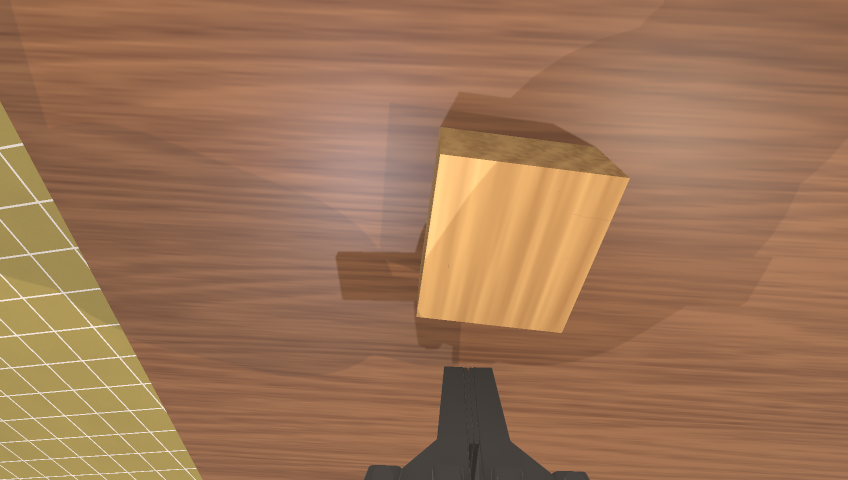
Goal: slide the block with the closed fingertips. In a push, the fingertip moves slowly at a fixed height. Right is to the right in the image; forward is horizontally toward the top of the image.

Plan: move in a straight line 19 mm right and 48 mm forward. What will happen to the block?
It slides, and turns counterclockwise by about 25° (seen from above).

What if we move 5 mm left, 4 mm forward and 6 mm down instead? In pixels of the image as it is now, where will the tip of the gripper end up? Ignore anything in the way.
(450, 364)

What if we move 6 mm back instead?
(465, 401)

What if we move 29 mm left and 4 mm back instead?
(374, 394)

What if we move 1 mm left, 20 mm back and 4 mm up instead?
(461, 437)

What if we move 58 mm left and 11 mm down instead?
(294, 357)

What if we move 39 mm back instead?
(460, 455)

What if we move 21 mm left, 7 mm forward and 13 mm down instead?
(401, 340)
